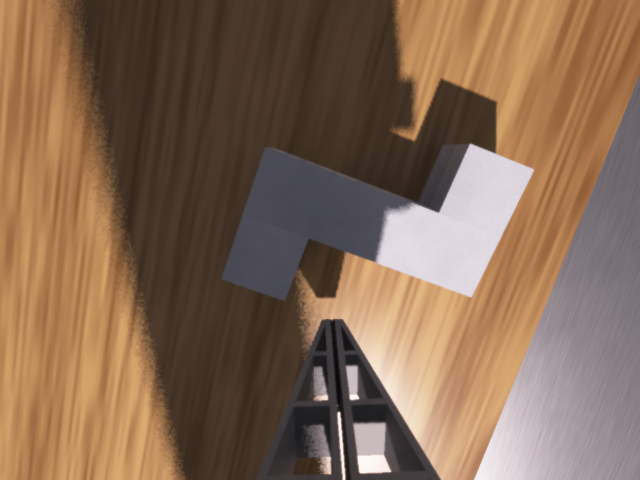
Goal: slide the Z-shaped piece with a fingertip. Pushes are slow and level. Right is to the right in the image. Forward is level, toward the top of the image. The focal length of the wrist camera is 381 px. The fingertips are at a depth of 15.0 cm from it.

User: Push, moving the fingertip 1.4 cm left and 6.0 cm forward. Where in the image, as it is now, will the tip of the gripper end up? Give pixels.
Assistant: [296, 182]

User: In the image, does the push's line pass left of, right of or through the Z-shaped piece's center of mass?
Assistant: Left of it

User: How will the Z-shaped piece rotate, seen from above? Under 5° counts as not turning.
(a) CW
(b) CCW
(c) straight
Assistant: a
